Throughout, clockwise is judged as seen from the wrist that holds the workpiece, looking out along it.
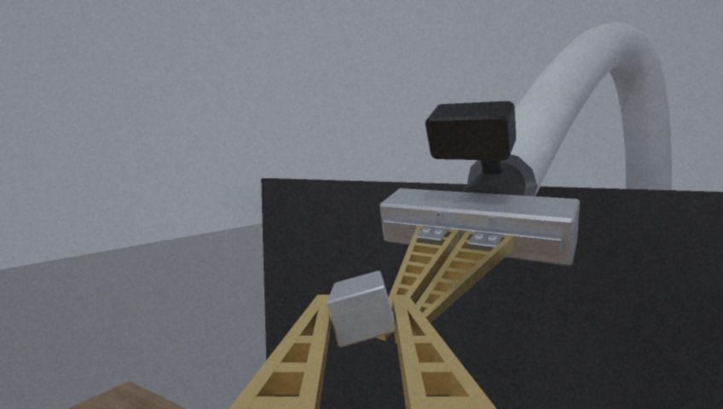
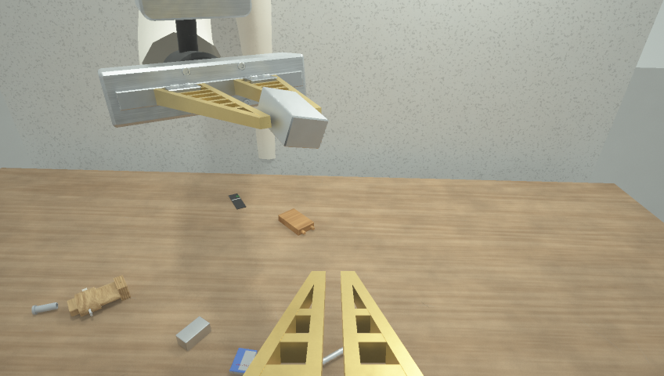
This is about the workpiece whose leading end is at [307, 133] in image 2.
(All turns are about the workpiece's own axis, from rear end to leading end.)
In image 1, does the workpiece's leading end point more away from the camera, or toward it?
away
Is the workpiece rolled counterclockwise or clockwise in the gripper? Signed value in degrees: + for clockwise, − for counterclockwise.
-16
